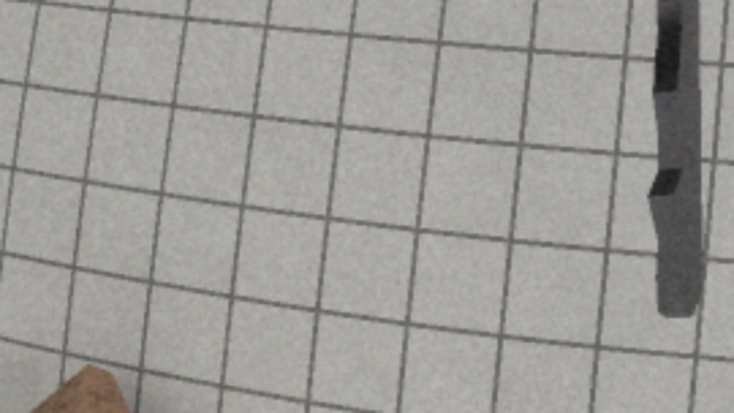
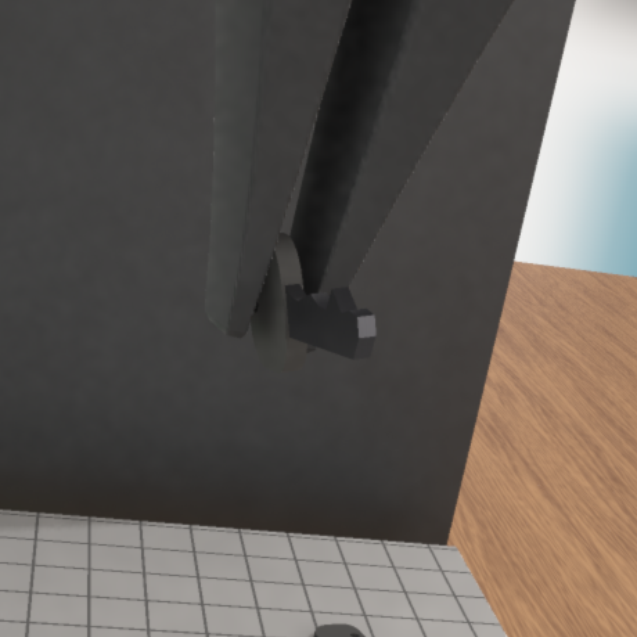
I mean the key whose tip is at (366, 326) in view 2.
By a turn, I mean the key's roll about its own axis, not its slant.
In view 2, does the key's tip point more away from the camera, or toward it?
Toward
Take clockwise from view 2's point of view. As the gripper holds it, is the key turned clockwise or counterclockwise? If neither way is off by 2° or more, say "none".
Counterclockwise
